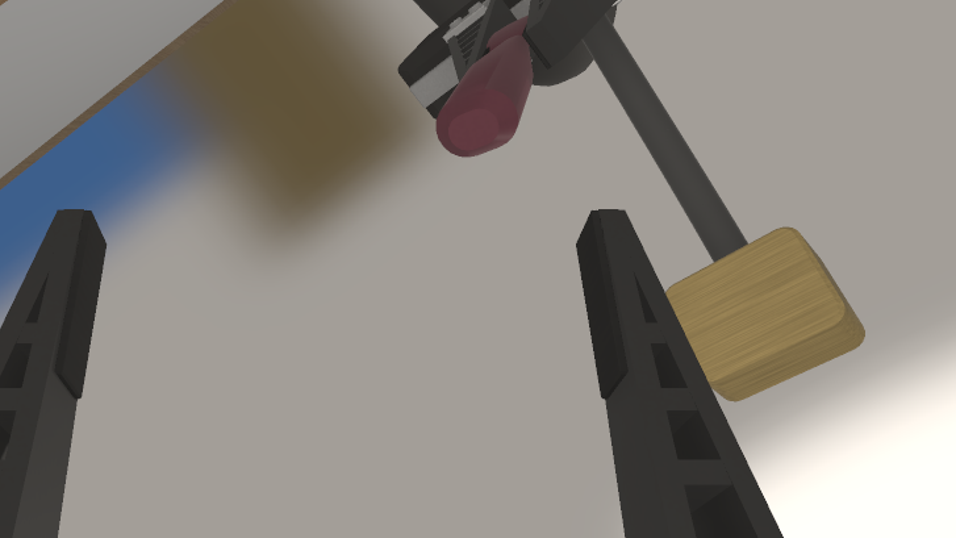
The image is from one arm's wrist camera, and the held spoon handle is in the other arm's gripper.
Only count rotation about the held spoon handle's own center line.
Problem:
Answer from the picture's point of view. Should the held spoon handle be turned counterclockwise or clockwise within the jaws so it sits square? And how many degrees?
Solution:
14° counterclockwise
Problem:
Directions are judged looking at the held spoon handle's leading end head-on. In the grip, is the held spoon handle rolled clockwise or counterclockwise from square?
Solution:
clockwise
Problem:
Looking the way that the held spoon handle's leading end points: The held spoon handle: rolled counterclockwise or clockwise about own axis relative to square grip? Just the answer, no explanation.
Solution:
counterclockwise
